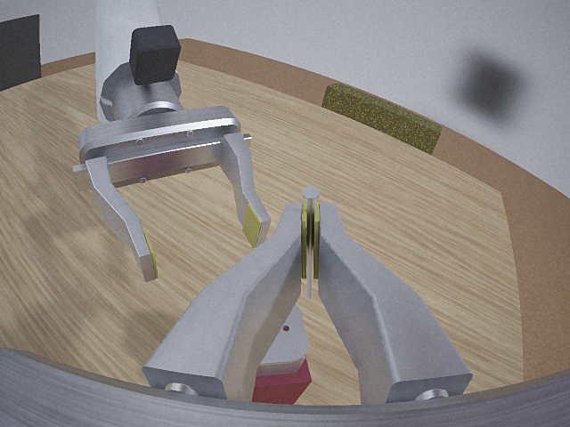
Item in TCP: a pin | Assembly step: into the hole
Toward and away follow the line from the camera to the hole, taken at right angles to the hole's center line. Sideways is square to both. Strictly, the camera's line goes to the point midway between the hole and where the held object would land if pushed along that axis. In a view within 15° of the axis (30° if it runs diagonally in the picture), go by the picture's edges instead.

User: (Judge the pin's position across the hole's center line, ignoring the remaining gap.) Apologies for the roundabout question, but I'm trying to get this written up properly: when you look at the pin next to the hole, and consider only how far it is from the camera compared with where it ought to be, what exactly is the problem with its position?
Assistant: It's too close to the camera
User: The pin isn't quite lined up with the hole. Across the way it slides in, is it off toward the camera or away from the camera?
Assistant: toward
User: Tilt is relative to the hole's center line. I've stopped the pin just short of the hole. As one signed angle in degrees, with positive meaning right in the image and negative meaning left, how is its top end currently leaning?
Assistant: -11°
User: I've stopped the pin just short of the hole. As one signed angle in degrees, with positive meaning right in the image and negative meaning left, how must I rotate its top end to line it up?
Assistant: 11°
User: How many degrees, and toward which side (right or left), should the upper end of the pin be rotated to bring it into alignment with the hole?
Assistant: 11° to the right
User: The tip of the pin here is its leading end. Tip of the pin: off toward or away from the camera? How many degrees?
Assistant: Away, 13°
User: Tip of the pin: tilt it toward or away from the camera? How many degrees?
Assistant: Toward, 13°
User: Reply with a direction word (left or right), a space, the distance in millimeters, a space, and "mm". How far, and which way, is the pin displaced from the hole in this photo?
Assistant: right 5 mm
